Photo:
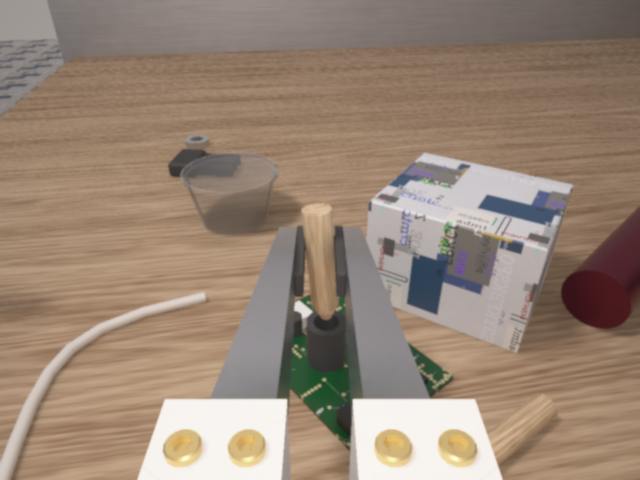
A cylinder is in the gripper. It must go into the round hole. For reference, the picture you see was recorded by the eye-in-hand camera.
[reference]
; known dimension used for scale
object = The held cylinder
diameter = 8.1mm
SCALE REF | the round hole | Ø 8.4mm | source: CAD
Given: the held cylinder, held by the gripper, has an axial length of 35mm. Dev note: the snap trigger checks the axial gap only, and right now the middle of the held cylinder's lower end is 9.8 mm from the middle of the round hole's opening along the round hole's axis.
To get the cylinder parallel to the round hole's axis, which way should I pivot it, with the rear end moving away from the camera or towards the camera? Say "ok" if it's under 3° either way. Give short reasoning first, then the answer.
Tip at (326, 316)
30 mm back along its center line: (318, 227)
If it were straight, that would be at (327, 231)
The difference has a component of 4.6 px away from the camera
At about 1.92 px/mm, that's 4.6 / 1.92 = 2.4 mm
Its rear end leans asin(2.4 / 30) = 5° that way, so its tip points towards the camera
Final answer: Towards

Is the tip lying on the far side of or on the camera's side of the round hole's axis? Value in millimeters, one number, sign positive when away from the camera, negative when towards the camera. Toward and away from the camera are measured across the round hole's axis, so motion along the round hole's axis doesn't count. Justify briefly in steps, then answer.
Tip at (326, 316), round hole at (326, 321)
Gap along the axis ≈ 9.8 mm
Pushed straight in, it lands at (326, 340)
Its miss has a component of 18.6 px towards the camera
Scale that way ≈ 2.17 px/mm
Offset = 18.6 / 2.17 = 8.6 mm
Final answer: -8.6

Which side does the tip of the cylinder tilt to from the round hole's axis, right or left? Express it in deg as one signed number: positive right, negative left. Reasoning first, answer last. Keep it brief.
Tip at (326, 316)
30 mm back along its center line: (318, 227)
If it were straight, that would be at (327, 231)
The difference has a component of 9.0 px left
At about 3.7 px/mm, that's 9.0 / 3.7 = 2.4 mm
Its rear end leans asin(2.4 / 30) = 5° that way, so its tip points right
Final answer: 5
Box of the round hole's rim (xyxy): [313, 313, 339, 330]
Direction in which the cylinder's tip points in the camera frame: [0.08, 0.88, 0.47]
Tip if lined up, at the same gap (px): (326, 298)
